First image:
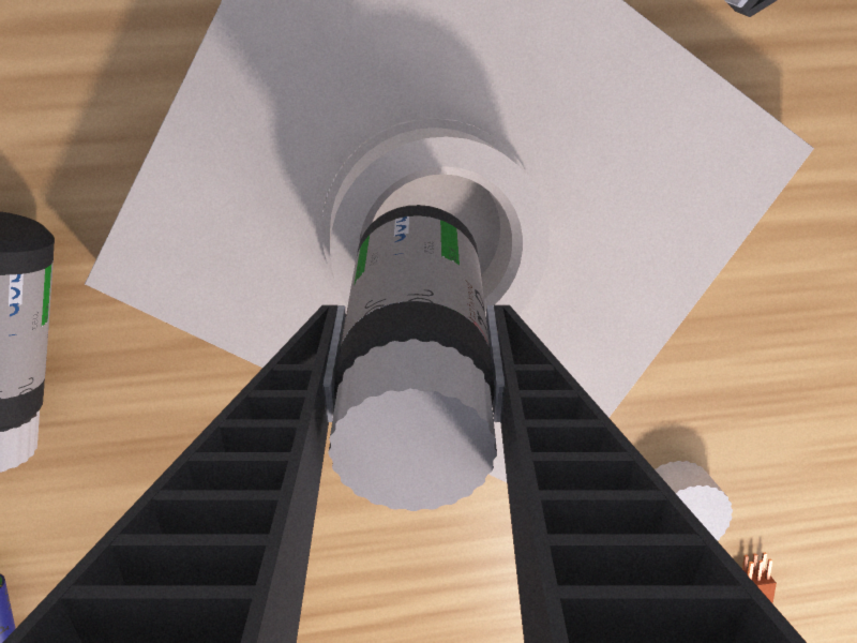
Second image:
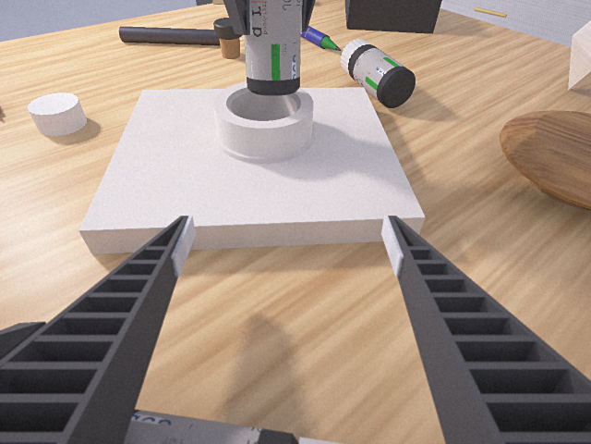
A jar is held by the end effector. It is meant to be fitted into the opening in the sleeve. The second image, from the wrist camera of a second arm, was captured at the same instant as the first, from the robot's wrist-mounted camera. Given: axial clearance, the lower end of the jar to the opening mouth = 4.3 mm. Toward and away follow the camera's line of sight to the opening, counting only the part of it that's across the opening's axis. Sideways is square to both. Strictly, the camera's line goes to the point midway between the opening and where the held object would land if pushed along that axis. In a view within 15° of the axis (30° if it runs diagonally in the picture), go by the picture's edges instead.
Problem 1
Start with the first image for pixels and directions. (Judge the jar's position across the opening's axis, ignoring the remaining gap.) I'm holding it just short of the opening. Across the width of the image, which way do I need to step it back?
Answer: To the right.

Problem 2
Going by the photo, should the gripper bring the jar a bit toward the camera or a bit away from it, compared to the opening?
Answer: A bit away from the camera, 2.6 mm.

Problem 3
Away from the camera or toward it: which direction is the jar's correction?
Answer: Away from the camera.

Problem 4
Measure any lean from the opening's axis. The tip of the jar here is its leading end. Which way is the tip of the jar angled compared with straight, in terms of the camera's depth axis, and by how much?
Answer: Toward the camera, 8°

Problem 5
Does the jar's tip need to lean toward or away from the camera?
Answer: It needs to lean away from the camera.

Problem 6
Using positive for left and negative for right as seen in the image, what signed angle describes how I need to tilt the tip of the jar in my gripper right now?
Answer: 11°

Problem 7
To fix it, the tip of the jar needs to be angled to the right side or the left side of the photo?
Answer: It needs to be angled to the left side.
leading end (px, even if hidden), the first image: (417, 256)
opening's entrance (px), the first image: (441, 250)
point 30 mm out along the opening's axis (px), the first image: (464, 294)
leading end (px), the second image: (273, 90)
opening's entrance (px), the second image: (263, 101)
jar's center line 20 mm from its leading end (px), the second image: (272, 47)
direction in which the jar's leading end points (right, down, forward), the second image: [-0.01, 0.85, 0.52]
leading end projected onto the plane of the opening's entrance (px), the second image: (273, 98)
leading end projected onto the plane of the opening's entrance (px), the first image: (415, 250)
